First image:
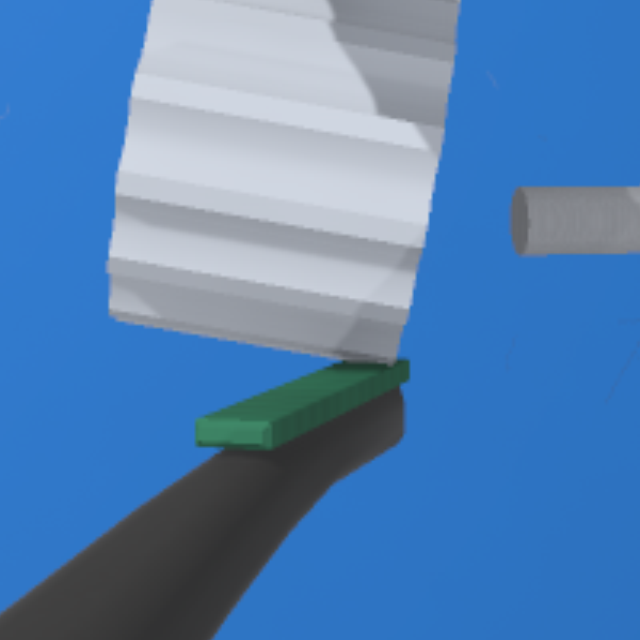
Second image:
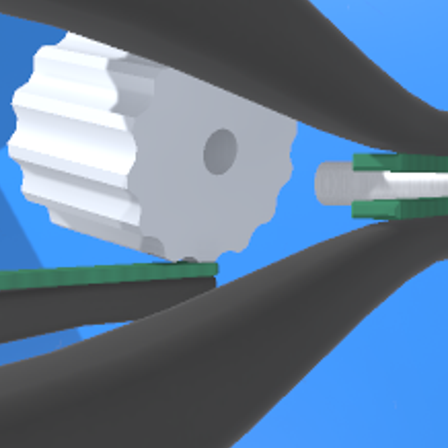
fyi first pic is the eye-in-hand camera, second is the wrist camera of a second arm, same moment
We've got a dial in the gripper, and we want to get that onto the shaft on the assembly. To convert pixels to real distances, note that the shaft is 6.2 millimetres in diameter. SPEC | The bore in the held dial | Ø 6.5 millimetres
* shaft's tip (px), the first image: [519, 221]
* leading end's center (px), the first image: [422, 176]
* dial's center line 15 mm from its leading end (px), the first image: [244, 145]
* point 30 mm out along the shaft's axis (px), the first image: [186, 226]
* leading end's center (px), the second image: [220, 152]
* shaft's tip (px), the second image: [325, 183]
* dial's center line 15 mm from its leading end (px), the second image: [143, 133]
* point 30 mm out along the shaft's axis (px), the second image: [149, 181]
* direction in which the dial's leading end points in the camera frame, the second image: [0.86, 0.18, -0.47]
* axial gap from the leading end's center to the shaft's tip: 11.0 mm
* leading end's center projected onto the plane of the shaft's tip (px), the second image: [291, 151]
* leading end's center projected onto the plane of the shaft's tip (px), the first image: [549, 175]
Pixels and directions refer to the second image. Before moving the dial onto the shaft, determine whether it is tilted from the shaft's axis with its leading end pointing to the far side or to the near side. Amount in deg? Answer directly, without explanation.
near side, 9°
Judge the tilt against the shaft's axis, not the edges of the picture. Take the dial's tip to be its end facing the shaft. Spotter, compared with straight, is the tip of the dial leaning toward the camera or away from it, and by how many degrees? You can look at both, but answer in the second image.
Toward the camera, 9°
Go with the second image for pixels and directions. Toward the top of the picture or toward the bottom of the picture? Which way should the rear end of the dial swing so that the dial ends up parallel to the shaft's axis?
down
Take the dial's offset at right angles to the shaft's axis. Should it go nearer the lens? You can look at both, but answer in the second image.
No
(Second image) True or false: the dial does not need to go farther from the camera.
False
